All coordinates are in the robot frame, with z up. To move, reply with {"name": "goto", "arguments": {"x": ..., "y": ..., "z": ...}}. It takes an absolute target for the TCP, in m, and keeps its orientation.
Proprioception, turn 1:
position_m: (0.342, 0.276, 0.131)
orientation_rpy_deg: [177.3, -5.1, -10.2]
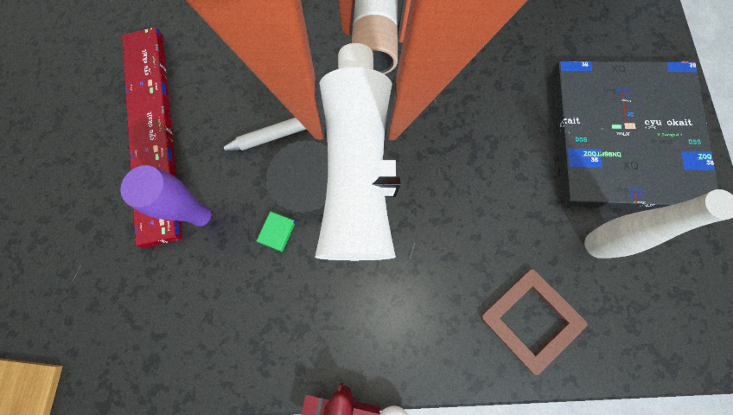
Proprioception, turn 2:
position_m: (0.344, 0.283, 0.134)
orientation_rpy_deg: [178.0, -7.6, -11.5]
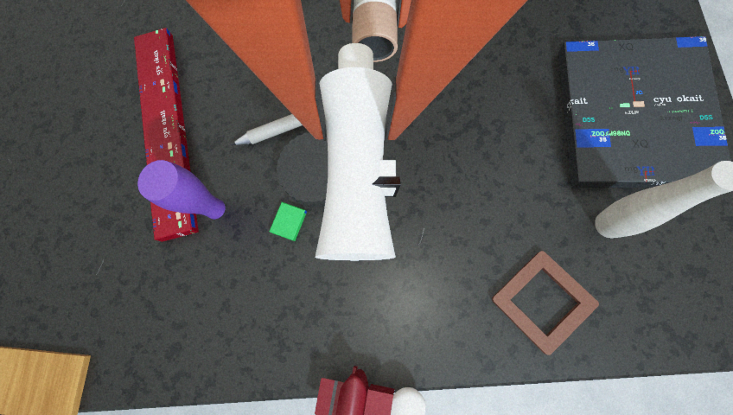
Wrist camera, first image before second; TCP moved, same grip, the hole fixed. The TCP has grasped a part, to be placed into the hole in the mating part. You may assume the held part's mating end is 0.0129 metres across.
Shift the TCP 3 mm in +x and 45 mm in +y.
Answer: {"name": "goto", "arguments": {"x": 0.347, "y": 0.328, "z": 0.134}}
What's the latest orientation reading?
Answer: [178.0, -7.6, -11.5]
